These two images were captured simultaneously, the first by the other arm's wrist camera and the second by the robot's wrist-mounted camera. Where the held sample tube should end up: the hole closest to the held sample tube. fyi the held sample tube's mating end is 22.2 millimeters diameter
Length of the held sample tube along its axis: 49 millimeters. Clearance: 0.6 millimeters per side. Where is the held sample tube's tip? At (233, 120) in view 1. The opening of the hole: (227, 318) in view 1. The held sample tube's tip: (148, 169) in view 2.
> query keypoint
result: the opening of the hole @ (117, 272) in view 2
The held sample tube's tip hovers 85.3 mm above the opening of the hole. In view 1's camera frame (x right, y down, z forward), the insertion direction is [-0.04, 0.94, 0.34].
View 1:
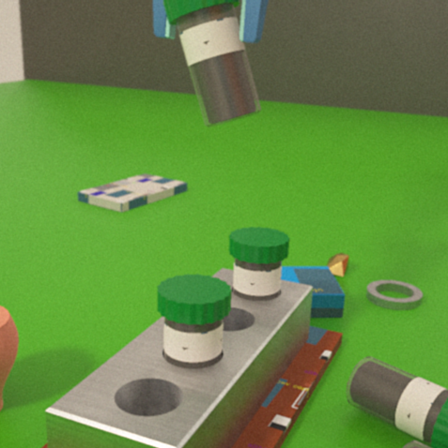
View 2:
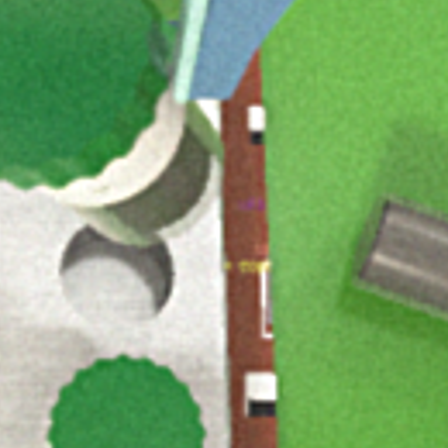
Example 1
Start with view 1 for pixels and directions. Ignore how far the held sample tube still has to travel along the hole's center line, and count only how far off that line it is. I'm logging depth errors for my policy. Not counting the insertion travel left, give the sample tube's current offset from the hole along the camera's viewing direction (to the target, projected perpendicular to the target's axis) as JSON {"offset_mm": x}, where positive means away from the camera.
{"offset_mm": -2}

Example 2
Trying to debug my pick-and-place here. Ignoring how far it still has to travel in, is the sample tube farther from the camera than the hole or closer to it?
Closer

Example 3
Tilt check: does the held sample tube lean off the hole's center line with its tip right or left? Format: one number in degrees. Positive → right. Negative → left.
18

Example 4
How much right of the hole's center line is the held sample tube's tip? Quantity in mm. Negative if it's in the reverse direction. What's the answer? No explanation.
-1

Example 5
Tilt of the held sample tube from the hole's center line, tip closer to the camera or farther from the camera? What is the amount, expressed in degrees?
Closer, 9 degrees

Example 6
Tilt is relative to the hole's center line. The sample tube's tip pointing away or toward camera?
toward
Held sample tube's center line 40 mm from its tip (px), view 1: (205, 15)
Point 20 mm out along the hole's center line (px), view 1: (229, 275)
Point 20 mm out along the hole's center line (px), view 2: (122, 252)
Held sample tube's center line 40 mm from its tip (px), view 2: (52, 72)
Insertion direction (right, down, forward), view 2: [0.00, 0.33, 0.94]
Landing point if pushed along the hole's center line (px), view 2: (116, 281)
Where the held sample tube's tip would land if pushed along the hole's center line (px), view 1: (225, 320)
